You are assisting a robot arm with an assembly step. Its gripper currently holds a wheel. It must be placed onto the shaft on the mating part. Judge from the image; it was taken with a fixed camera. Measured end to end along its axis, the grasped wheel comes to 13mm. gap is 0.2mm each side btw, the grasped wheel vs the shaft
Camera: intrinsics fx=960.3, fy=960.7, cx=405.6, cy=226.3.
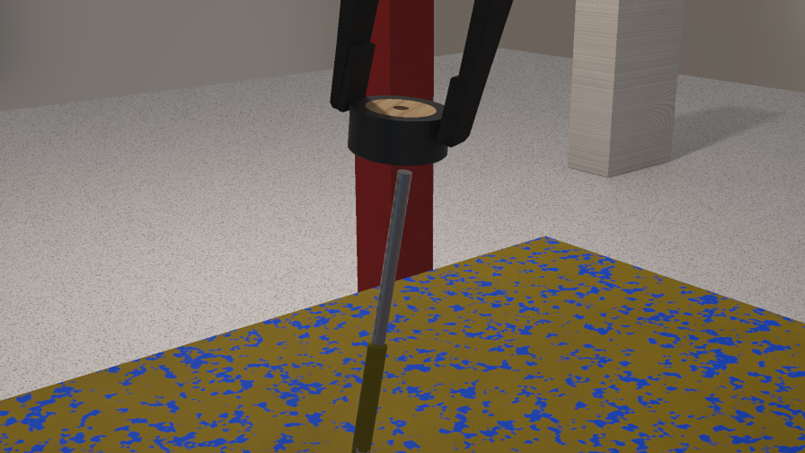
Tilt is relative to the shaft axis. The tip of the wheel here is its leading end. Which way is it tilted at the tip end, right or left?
right
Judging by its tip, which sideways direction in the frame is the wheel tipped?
Right
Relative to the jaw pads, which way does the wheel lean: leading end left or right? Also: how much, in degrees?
Right, 7 deg
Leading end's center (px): (397, 151)
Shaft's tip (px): (405, 171)
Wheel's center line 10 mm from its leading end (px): (400, 117)
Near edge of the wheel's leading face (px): (394, 166)
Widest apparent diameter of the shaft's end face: 15 px
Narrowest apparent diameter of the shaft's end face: 4 px
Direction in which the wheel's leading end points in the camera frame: [-0.08, 0.93, 0.36]
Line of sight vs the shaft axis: 72 deg
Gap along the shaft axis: 0.0061 m
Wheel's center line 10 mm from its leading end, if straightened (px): (402, 118)
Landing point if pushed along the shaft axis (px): (394, 171)
